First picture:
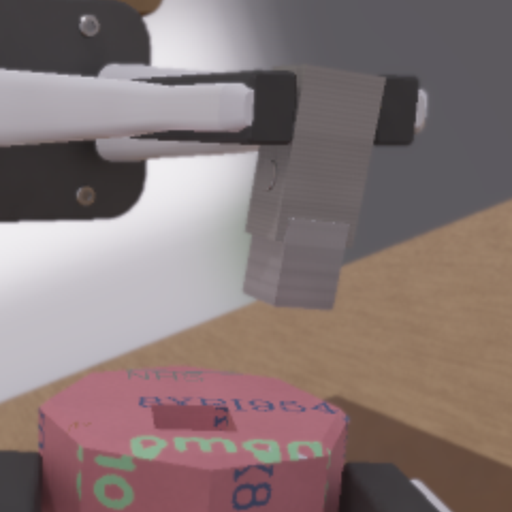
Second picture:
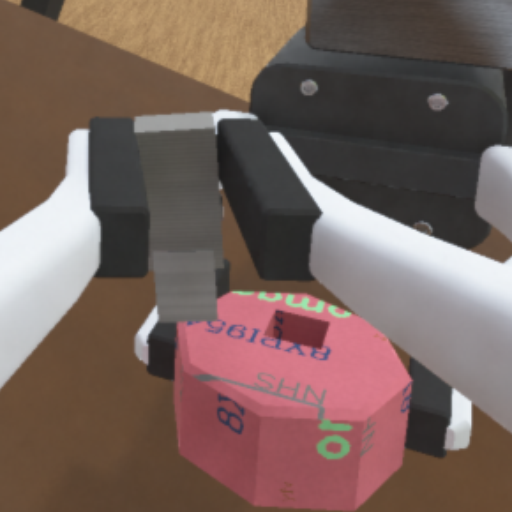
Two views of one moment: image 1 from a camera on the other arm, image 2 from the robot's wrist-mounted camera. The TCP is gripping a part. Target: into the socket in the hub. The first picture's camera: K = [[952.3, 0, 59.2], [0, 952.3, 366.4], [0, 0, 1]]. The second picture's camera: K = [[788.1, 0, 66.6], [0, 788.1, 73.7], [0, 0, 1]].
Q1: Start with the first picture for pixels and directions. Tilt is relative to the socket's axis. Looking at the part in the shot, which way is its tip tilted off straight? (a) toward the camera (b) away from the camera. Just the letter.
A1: a
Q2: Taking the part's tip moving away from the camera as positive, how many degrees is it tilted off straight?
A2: -3°
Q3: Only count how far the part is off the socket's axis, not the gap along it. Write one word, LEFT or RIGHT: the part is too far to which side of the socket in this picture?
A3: RIGHT
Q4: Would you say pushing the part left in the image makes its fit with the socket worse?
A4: No
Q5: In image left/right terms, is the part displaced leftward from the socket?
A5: No
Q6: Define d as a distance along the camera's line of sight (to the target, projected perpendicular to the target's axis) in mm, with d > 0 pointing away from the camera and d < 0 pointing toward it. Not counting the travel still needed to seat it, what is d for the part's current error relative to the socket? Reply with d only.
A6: 20.6
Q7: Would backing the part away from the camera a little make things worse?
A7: Yes
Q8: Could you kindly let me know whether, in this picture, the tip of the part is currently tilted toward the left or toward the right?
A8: The tip is tilted toward the left.
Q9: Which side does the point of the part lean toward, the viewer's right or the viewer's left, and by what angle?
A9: The viewer's left, 5°
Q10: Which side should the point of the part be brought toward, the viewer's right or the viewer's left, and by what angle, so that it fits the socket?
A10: The viewer's right, 5°
